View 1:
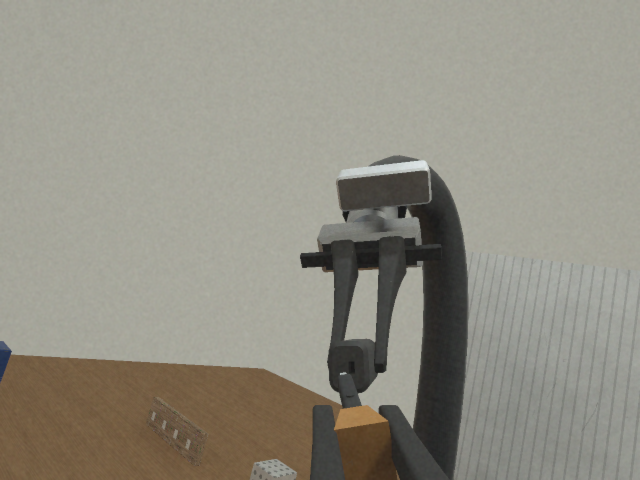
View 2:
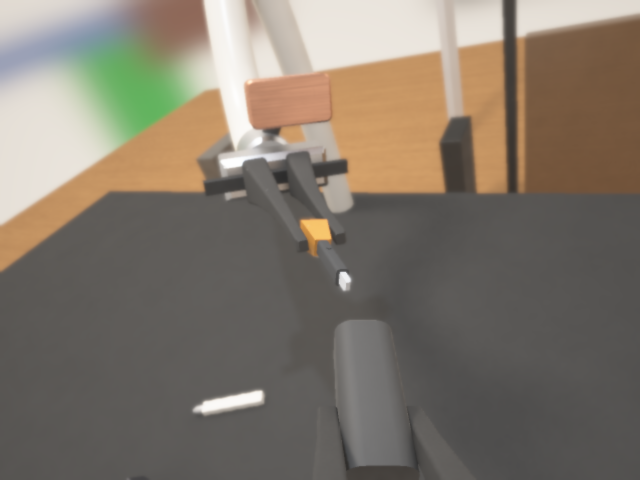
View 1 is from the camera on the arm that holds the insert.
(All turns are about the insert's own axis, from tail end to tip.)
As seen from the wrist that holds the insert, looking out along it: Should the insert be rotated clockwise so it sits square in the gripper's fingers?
yes
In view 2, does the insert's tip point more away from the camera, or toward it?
toward
